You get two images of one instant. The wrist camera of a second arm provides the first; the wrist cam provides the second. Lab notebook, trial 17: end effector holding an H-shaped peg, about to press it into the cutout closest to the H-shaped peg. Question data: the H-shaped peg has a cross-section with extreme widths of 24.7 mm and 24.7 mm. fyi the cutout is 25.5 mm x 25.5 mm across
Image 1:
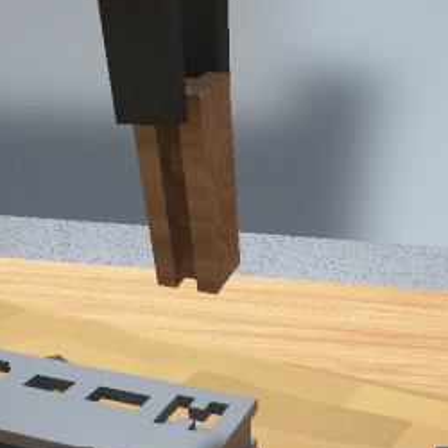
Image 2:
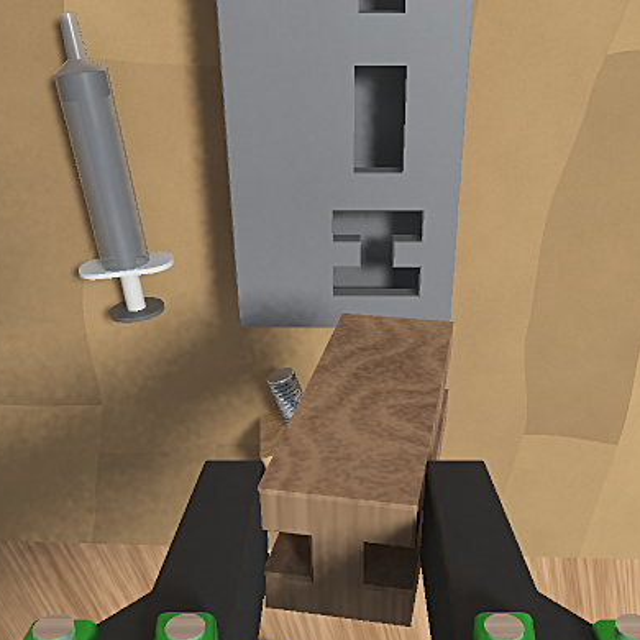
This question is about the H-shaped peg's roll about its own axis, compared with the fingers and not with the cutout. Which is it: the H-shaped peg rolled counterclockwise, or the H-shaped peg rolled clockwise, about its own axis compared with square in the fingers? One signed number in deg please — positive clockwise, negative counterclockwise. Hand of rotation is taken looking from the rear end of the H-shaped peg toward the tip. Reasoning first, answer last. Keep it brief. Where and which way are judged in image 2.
Across its tip, its midline runs from (345, 362) to (447, 370)
Square in the fingers, that would run from (345, 362) to (447, 370)
So it's rolled about 0°
Answer: 0
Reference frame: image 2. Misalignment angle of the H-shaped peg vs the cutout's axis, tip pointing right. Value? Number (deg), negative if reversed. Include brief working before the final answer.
Tip at (395, 366)
50 mm back along its center line: (357, 490)
If it were straight, that would be at (410, 491)
The difference has a component of 52.2 px left
At about 5.63 px/mm, that's 52.2 / 5.63 = 9.3 mm
Its rear end leans asin(9.3 / 50) = 11° that way, so its tip points right
Answer: 11
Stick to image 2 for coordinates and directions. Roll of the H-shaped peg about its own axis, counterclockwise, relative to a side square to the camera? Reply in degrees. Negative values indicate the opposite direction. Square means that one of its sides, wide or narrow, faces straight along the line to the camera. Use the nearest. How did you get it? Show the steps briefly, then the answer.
Across its tip, its midline runs from (345, 362) to (447, 370)
Square to the camera, that would run from (346, 351) to (445, 381)
So it's rolled about 13° counterclockwise
Answer: 13
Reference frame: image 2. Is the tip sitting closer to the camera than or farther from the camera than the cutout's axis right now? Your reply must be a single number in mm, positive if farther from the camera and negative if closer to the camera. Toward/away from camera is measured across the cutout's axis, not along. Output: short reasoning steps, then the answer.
Image 2: tip at (395, 366), cutout at (376, 255)
Image 1: tip at (200, 275), cutout at (191, 412)
Let g be the gap along the axis, d the offset away from image 2's camera, and s the offset to the right in image 2
s ≈ 1.9 mm
In image 2 it looks 25.2 mm out along the axis: 0.32 g + 0.95 d - 0.01 s = 25.2
In image 1 it looks 54.0 mm out along the axis: 0.86 g - 0.16 d + 0.49 s = 54.0
Solving: g = 62.7 mm, d = 5.4 mm
Answer: 5.4
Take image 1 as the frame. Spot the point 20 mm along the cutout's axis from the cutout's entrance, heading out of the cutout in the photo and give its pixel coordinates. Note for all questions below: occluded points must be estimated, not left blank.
(190, 372)
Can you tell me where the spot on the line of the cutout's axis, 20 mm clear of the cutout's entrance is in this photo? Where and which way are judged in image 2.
(379, 279)
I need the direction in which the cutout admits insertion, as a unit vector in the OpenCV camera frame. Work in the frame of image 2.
[0.00, -0.52, 0.85]
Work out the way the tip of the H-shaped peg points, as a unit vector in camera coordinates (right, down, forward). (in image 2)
[0.19, -0.52, 0.83]
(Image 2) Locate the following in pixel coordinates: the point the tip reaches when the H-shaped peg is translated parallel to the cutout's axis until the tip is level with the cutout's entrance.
(385, 271)
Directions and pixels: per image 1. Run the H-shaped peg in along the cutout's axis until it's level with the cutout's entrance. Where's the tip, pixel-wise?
(204, 412)
